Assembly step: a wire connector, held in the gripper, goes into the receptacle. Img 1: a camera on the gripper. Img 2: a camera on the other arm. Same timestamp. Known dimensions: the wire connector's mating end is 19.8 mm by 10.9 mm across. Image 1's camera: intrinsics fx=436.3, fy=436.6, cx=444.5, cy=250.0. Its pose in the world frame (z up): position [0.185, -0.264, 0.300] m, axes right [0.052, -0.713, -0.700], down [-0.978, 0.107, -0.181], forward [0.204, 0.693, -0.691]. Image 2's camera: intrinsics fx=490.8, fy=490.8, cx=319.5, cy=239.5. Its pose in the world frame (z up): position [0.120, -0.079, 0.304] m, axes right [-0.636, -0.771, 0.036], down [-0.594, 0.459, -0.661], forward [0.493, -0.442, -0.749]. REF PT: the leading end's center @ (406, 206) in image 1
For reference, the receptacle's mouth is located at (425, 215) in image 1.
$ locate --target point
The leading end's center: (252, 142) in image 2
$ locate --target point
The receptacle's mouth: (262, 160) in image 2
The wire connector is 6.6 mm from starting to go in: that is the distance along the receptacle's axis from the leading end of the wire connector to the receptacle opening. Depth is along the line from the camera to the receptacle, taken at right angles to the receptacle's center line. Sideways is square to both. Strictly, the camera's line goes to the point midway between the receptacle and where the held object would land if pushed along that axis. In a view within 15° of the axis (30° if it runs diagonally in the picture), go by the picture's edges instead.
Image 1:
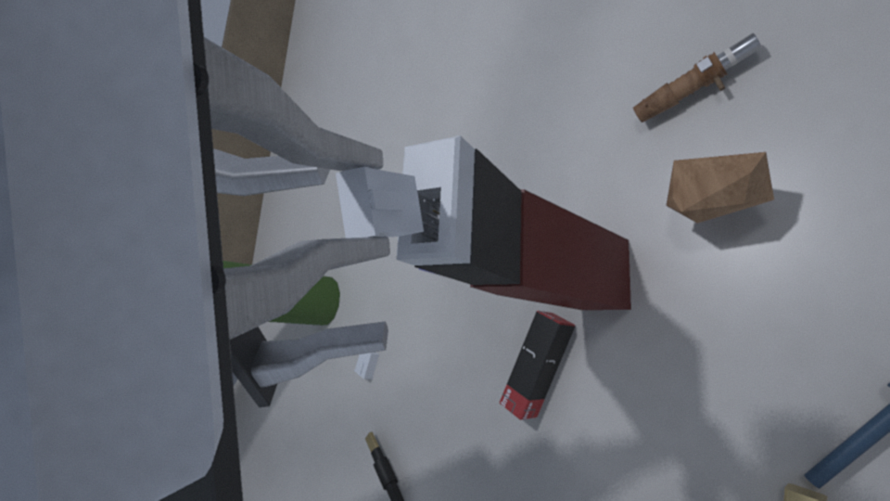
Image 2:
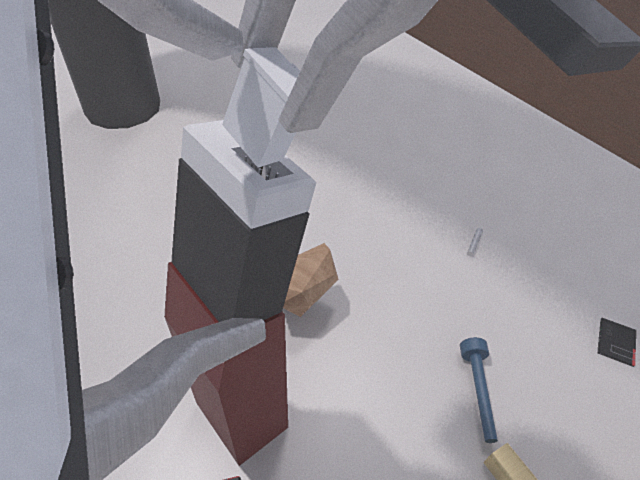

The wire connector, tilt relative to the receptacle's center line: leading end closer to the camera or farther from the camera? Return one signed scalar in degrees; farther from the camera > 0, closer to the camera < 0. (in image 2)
11.1
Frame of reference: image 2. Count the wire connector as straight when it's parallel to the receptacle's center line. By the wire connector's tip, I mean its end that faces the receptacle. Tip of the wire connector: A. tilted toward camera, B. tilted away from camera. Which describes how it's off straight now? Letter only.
B
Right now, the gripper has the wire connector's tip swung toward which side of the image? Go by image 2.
Left
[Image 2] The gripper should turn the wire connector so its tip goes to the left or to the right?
So the tip goes to the right.
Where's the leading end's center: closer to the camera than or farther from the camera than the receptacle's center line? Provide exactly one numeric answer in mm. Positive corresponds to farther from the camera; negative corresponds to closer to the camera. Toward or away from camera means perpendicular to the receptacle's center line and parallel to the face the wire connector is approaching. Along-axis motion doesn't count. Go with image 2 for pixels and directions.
-1
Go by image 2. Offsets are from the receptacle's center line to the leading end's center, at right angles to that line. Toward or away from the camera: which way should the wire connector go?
Away from the camera
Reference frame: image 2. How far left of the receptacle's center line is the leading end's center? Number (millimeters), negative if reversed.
4
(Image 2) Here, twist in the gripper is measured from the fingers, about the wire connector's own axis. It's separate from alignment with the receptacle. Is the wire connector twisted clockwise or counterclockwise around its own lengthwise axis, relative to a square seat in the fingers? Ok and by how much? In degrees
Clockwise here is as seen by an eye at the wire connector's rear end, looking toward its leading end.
counterclockwise, 5.6°
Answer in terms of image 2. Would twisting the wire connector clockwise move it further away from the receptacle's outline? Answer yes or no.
No
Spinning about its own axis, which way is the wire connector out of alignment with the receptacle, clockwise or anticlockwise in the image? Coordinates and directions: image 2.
It's out anticlockwise.
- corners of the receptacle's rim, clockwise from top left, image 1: (414, 190), (441, 186), (438, 241), (410, 243)
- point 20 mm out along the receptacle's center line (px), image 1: (393, 198)
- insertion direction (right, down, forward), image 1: [0.49, 0.20, 0.85]
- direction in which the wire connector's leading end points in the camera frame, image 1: [0.48, -0.05, 0.88]
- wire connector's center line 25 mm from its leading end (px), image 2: (278, 80)
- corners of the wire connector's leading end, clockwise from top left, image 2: (221, 125), (247, 119), (282, 160), (257, 168)
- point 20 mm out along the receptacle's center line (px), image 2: (272, 106)
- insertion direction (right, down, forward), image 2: [-0.24, 0.76, 0.61]
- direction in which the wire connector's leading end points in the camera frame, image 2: [-0.40, 0.58, 0.71]
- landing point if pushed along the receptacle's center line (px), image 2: (249, 160)
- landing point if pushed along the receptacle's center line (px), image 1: (416, 211)
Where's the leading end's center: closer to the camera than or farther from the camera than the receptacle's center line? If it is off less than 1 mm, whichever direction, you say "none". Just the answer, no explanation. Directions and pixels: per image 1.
farther
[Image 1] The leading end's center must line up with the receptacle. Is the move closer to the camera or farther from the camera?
closer
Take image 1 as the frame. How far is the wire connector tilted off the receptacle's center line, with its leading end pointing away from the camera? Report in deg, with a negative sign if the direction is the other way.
7.5
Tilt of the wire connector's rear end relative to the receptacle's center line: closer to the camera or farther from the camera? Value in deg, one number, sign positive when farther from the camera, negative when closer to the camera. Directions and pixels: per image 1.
-7.5
